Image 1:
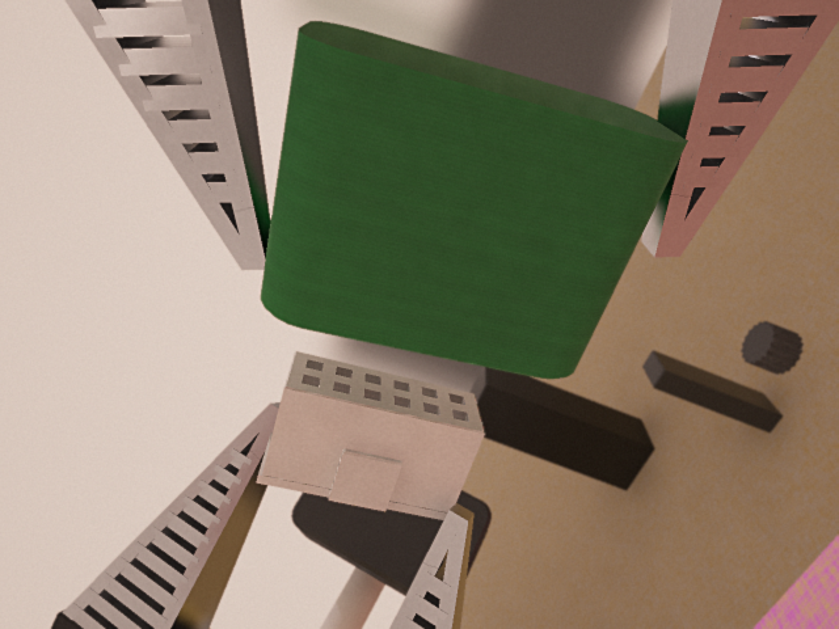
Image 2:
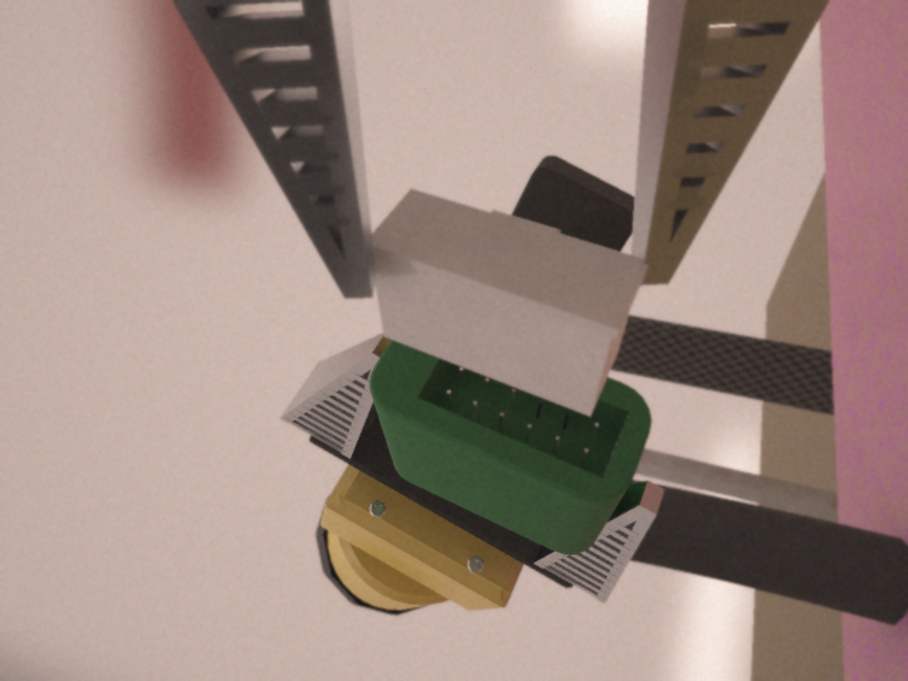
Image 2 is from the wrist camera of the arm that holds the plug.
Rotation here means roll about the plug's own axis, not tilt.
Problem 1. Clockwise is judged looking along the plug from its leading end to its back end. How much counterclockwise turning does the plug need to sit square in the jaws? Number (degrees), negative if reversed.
-28
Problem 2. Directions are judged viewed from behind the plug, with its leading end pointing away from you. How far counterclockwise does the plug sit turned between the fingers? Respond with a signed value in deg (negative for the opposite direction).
-28
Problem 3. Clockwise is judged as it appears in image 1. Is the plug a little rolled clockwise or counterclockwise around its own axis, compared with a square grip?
Counterclockwise
